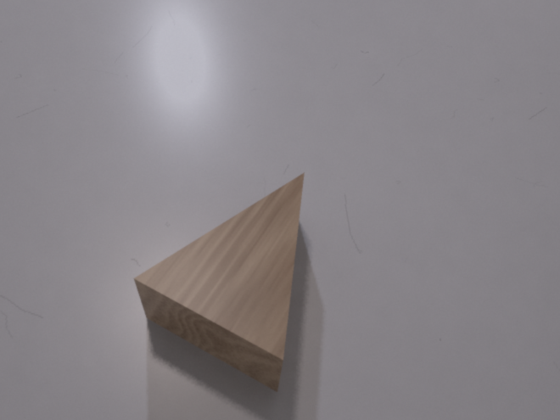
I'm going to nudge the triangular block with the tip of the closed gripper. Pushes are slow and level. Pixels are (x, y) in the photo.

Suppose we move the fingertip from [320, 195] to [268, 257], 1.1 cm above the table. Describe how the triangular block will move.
It slides, and turns counterclockwise by about 15° (seen from above).
